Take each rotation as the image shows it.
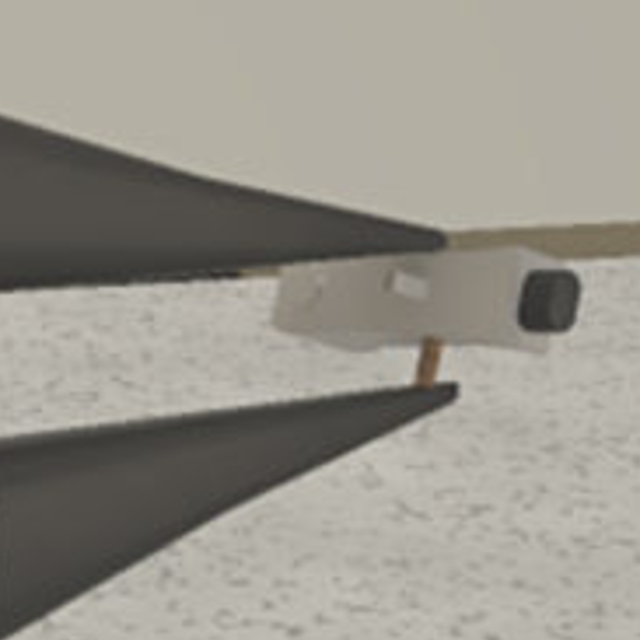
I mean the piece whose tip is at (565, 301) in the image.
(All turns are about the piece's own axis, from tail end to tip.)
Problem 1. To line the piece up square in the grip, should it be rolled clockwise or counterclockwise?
counterclockwise

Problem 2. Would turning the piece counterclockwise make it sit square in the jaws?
yes
